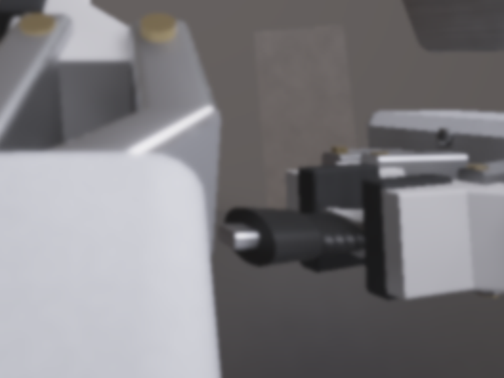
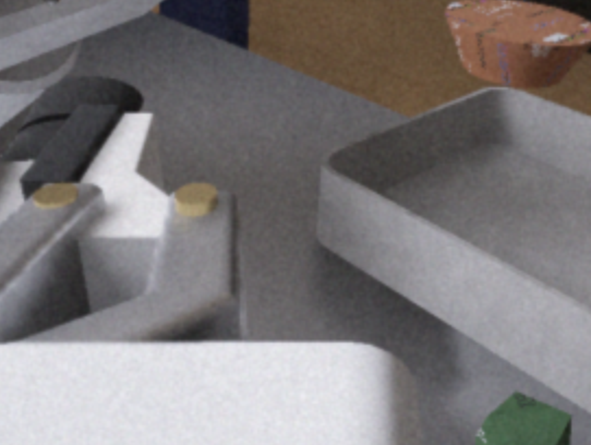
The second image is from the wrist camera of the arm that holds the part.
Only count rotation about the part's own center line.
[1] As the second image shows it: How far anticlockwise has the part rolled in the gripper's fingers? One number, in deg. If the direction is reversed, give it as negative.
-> +5
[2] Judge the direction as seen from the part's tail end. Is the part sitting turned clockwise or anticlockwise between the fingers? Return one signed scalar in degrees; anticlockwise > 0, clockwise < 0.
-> +5
